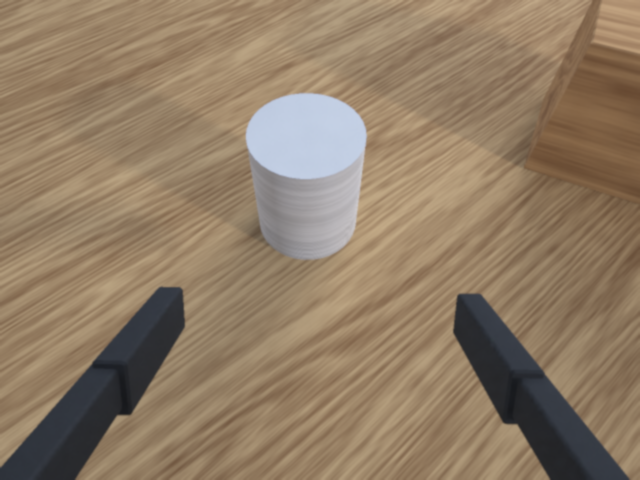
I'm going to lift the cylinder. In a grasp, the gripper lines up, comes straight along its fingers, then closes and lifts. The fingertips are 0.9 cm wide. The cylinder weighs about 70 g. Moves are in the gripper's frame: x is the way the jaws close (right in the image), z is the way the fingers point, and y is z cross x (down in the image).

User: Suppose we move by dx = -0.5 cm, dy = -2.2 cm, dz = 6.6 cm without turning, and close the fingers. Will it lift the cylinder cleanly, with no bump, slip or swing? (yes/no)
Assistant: yes

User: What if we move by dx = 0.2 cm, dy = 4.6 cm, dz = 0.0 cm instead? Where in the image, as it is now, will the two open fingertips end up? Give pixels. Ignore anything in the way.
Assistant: [201, 452] and [446, 457]

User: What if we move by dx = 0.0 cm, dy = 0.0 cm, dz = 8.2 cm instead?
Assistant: [237, 228] and [404, 232]

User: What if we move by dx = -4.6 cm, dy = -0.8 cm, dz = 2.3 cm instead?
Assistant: [53, 250] and [286, 255]

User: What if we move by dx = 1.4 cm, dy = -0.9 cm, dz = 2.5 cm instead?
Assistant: [249, 248] and [481, 253]

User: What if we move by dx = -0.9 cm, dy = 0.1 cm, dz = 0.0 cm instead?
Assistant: [152, 309] and [422, 315]
